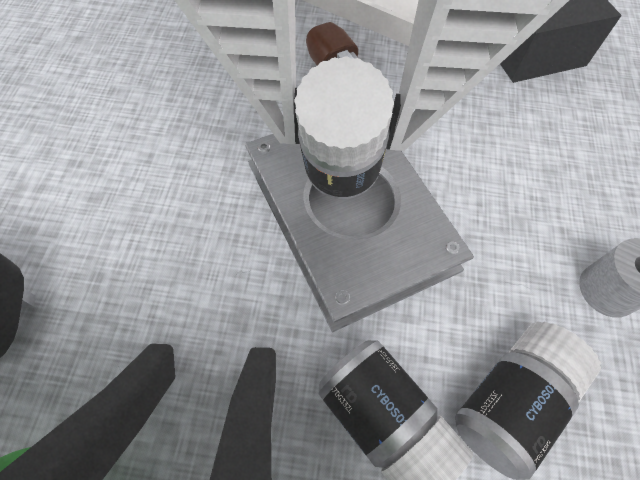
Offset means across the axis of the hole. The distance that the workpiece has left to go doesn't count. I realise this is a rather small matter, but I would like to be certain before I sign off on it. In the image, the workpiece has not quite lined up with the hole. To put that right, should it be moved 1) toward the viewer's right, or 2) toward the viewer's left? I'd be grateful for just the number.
1

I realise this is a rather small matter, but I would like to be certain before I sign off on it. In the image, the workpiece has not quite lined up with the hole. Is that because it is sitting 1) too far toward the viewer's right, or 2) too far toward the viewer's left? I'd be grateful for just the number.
2

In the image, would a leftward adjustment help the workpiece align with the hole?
No

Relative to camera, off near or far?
Near

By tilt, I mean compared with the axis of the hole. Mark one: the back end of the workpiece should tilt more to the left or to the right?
right

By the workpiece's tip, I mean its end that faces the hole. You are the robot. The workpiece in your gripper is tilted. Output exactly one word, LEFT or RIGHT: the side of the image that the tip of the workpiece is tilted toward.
RIGHT

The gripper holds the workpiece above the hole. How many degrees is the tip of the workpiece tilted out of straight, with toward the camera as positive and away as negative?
-17°
